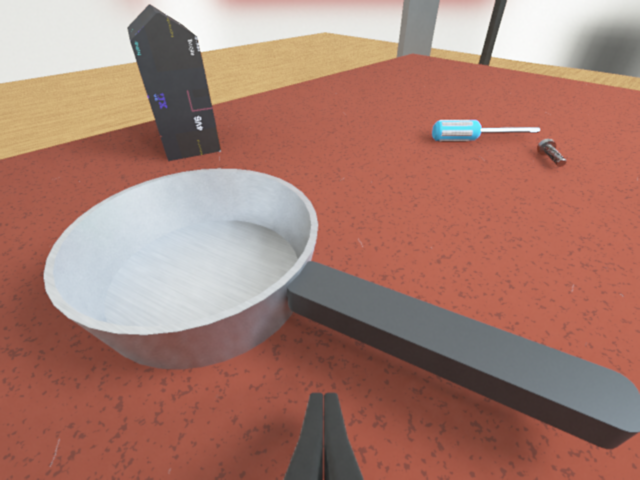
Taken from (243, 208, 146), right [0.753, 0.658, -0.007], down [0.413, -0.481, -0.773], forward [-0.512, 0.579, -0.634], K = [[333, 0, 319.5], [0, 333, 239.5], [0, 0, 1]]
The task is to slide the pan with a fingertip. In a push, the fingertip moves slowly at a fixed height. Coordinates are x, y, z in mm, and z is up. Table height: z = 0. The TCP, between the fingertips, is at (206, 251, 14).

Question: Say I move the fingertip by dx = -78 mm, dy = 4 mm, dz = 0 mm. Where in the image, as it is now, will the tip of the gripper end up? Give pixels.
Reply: (212, 302)

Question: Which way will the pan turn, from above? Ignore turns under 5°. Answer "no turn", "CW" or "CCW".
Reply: CW
